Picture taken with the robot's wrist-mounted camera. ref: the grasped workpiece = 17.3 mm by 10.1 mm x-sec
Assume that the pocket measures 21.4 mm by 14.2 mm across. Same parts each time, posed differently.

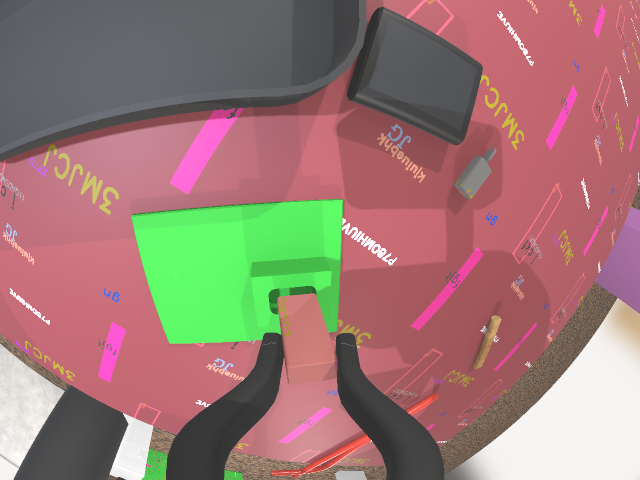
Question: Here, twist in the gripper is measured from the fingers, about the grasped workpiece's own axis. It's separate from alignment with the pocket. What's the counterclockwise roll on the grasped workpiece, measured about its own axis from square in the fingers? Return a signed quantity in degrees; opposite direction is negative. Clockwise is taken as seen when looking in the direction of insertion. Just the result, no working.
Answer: 0
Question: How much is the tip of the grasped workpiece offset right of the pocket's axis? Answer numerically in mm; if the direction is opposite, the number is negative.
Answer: +1.5
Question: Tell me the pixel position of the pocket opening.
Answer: x=292, y=300
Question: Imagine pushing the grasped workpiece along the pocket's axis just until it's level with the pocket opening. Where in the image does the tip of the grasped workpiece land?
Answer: x=296, y=302
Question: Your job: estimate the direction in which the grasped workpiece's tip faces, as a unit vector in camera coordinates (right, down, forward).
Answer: [-0.20, -0.38, 0.90]

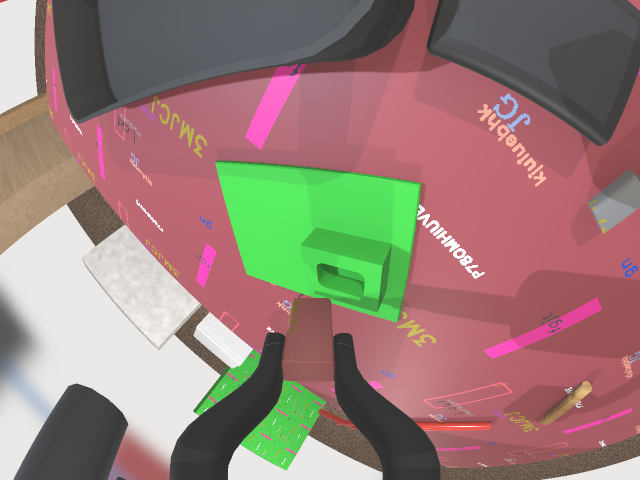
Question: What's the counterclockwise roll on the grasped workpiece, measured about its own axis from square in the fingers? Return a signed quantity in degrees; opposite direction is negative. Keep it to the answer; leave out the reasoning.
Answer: 0
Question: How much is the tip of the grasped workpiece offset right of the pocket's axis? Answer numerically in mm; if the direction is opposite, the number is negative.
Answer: -4.3
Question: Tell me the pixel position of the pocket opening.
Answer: x=340, y=280
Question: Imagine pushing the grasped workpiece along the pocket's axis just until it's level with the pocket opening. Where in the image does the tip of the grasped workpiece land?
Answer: x=318, y=296
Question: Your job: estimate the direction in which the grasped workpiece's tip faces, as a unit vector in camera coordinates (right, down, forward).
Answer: [0.00, -0.32, 0.95]

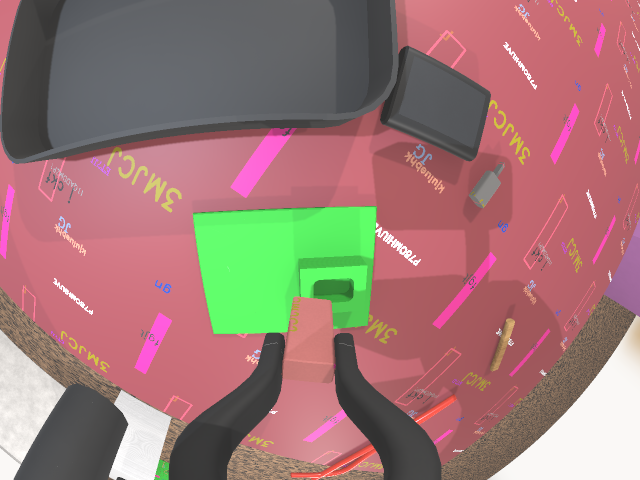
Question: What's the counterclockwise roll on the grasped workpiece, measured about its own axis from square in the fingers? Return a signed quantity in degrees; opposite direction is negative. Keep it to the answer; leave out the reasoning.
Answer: -7
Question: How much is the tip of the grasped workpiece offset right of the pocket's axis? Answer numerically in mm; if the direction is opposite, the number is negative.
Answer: -12.5
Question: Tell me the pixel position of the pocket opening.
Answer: x=333, y=291
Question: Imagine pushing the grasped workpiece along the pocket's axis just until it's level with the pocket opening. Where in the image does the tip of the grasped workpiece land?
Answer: x=307, y=287
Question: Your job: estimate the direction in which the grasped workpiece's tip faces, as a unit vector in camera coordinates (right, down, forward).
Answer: [0.00, -0.32, 0.95]

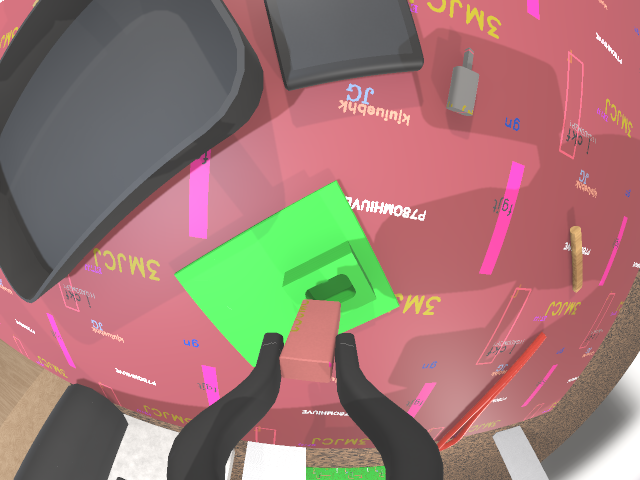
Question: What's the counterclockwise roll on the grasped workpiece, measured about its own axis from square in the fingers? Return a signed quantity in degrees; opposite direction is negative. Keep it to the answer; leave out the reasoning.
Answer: 0
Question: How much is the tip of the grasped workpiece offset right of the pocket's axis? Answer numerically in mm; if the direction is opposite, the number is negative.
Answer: -4.7
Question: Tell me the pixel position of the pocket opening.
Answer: x=330, y=293
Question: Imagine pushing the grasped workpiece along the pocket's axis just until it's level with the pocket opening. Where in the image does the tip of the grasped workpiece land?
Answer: x=321, y=305
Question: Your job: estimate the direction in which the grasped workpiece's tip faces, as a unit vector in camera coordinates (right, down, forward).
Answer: [0.14, -0.27, 0.95]

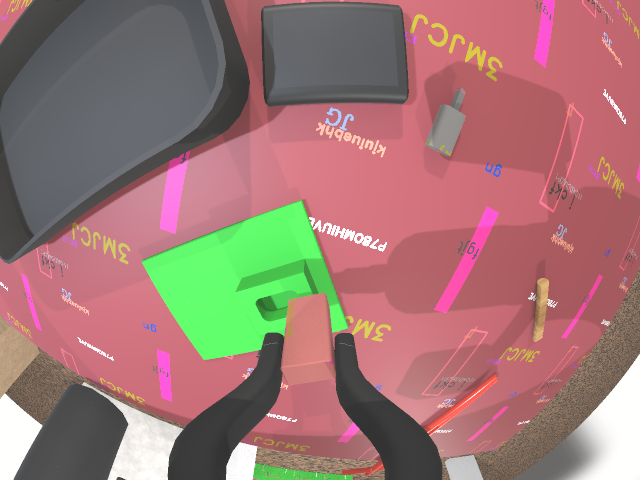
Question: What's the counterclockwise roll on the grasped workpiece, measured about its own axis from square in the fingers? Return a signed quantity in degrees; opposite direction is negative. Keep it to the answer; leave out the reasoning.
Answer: +12
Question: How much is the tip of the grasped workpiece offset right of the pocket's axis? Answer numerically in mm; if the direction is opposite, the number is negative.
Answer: +13.6
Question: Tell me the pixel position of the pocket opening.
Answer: x=279, y=306
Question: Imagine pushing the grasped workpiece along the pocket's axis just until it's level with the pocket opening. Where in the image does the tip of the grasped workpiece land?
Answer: x=309, y=299
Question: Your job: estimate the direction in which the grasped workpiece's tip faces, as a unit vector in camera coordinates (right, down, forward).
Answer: [-0.03, -0.36, 0.93]

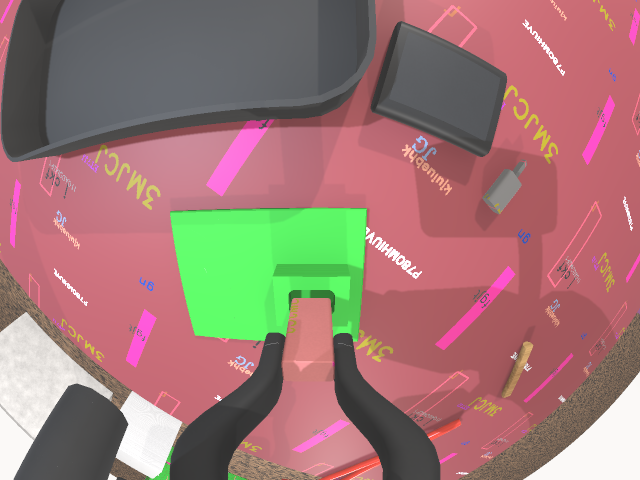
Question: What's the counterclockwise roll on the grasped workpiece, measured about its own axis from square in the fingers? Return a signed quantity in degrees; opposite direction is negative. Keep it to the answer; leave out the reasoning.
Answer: 0
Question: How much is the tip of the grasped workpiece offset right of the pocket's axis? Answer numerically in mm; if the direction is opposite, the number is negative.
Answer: 0.0
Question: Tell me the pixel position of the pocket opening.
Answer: x=311, y=303
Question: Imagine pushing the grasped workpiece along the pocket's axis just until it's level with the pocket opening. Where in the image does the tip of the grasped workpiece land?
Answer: x=311, y=303
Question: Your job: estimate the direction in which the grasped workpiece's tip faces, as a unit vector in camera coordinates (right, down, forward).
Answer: [0.00, -0.32, 0.95]

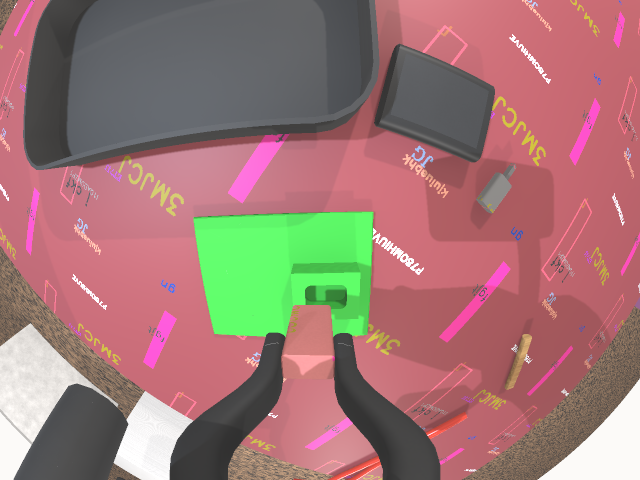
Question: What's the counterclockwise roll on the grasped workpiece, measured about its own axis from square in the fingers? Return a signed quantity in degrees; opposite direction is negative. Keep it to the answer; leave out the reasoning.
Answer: 0
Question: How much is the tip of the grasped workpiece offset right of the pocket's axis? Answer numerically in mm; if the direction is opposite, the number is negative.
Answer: -6.8
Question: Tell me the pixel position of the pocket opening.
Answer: x=326, y=297
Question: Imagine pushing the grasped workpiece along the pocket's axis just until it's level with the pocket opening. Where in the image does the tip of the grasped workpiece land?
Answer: x=312, y=297
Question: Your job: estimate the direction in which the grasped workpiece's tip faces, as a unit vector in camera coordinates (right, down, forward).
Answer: [0.00, -0.18, 0.98]

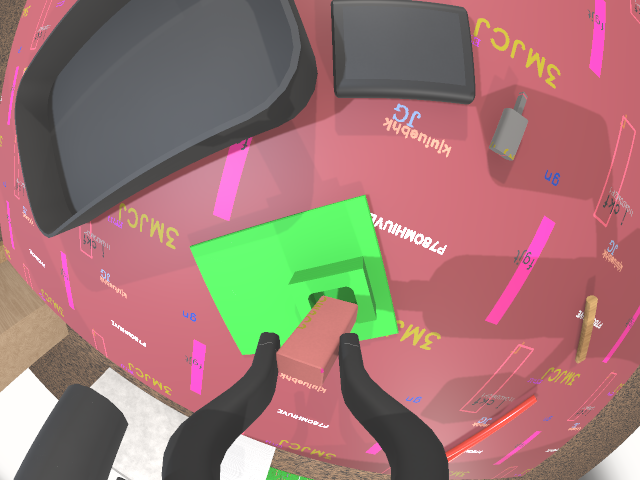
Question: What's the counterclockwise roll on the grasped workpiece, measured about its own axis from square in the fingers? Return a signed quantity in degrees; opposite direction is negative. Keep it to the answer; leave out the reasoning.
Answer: -4
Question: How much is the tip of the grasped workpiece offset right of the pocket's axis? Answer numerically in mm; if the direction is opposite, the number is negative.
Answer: +3.0
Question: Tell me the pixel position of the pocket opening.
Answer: x=332, y=303
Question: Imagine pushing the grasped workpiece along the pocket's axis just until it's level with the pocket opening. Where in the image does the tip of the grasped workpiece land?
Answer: x=339, y=305
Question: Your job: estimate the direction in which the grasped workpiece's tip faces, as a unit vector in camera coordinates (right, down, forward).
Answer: [0.38, -0.31, 0.87]
